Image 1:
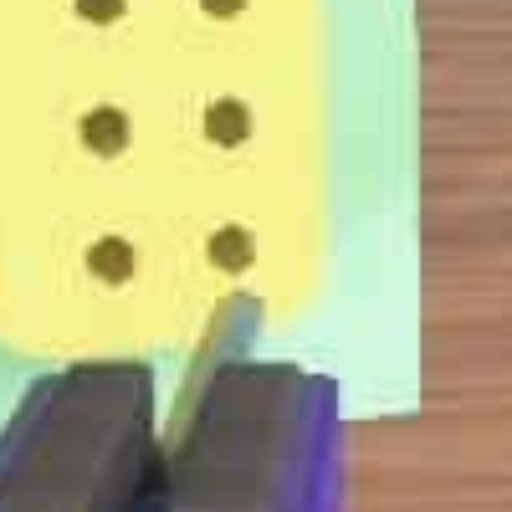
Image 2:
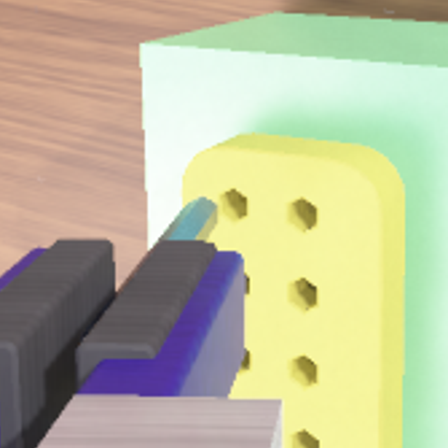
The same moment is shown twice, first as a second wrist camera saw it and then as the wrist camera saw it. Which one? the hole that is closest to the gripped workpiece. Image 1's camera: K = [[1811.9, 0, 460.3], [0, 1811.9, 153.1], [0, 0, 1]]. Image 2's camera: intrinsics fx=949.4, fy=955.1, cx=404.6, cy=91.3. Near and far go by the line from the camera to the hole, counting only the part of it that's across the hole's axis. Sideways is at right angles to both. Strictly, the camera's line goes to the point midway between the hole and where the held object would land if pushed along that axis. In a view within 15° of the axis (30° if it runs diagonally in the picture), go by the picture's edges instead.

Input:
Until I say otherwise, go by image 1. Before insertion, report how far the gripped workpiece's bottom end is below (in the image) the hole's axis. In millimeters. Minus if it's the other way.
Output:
+3.9
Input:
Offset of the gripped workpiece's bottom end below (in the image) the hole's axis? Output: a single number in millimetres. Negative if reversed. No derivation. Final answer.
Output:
+3.9
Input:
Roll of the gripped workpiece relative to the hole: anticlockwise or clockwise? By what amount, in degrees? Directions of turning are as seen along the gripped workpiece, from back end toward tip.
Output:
0°
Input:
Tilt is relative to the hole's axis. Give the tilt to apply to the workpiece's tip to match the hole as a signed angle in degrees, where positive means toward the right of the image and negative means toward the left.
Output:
-21°
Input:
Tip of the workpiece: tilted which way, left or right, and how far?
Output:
21° to the right
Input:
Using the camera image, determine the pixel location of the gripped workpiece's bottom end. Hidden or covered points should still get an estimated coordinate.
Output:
(241, 311)
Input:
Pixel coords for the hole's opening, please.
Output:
(233, 251)
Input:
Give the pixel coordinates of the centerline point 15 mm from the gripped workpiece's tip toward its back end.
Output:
(226, 352)
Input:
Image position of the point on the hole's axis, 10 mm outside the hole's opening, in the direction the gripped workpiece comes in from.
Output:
(251, 268)
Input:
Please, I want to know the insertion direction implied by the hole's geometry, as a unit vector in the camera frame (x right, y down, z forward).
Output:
[-0.35, -0.18, 0.92]
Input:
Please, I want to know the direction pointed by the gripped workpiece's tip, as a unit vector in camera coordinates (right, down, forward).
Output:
[0.00, -0.23, 0.97]
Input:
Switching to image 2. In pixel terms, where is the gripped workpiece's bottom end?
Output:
(203, 212)
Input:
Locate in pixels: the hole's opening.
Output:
(232, 205)
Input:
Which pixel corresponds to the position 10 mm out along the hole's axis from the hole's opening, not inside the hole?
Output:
(207, 220)
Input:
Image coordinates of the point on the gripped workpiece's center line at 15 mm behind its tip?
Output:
(185, 236)
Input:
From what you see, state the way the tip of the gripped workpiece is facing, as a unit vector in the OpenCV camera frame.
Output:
[0.00, -0.16, 0.99]
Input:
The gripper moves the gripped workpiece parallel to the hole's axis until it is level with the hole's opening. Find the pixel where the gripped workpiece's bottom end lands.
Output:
(244, 189)
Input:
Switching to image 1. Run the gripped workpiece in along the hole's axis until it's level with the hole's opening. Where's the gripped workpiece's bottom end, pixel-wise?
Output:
(213, 281)
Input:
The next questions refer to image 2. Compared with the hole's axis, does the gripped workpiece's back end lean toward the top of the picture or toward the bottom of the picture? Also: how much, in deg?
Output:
down, 9°
